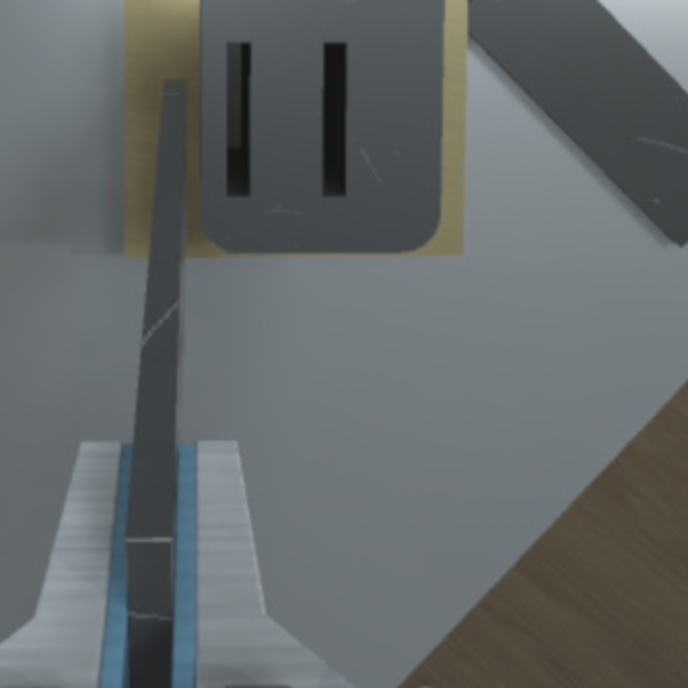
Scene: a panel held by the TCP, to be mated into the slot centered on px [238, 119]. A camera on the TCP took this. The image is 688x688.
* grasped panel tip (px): (175, 150)
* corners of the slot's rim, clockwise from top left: (226, 42), (250, 42), (250, 196), (226, 196)
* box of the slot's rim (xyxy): [226, 42, 250, 196]
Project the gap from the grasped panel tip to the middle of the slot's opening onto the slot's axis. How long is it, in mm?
Can't tell exactly from nearly end-on: about 3 to 22 mm. A look from the side would help.
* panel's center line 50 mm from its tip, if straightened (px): (167, 242)
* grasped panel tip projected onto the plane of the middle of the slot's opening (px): (176, 143)
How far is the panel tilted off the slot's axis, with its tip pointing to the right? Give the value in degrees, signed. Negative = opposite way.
0
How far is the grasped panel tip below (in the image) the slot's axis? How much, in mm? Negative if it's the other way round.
+5
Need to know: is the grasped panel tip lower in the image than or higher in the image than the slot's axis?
lower
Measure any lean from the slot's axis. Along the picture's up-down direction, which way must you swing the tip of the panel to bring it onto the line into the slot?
Downward
